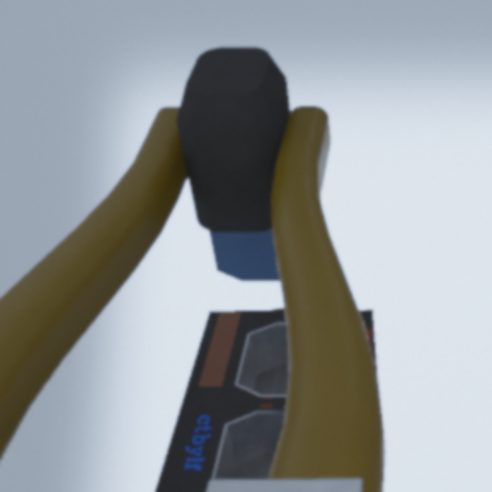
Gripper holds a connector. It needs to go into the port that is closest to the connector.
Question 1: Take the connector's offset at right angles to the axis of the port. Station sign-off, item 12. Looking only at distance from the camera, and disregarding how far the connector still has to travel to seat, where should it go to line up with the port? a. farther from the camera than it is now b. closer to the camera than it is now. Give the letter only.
b

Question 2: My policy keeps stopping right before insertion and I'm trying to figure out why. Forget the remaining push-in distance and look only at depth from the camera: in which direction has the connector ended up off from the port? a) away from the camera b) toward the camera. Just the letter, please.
a

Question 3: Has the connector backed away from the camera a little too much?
Yes
